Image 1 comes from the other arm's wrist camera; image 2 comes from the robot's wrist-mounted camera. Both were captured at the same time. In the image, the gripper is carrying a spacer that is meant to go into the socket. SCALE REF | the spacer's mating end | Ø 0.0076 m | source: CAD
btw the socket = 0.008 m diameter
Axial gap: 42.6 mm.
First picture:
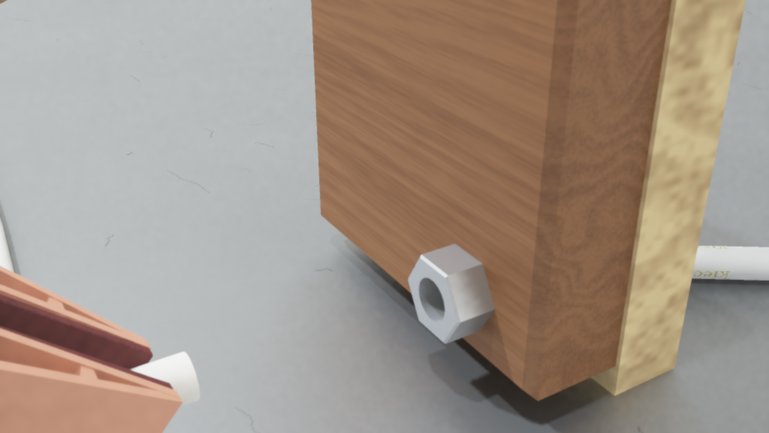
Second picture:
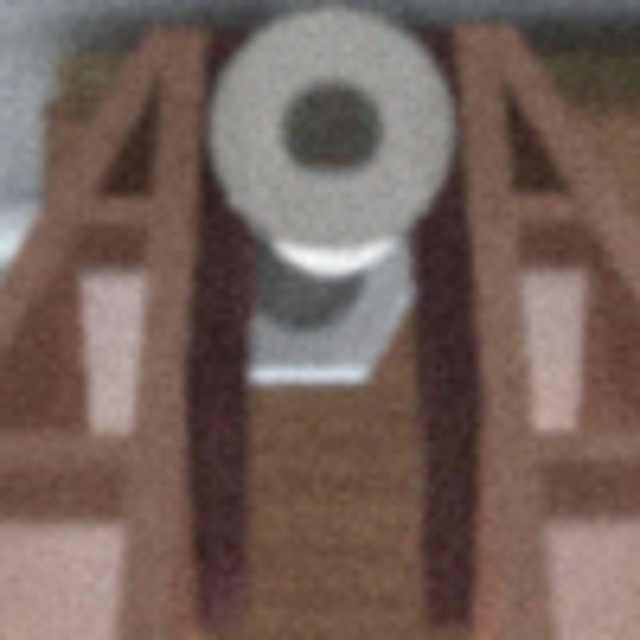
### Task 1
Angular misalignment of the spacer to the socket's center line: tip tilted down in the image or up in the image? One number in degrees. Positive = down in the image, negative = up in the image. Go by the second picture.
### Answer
0.0
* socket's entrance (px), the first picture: x=431, y=299
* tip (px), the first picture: x=190, y=375
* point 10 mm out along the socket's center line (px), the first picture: x=381, y=317
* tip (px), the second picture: x=332, y=198
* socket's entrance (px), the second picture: x=303, y=272
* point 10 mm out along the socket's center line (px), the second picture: x=302, y=257
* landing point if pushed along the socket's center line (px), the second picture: x=333, y=271
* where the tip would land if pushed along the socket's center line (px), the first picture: x=425, y=294
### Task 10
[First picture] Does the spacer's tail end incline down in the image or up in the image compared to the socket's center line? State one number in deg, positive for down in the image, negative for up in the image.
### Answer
0.0
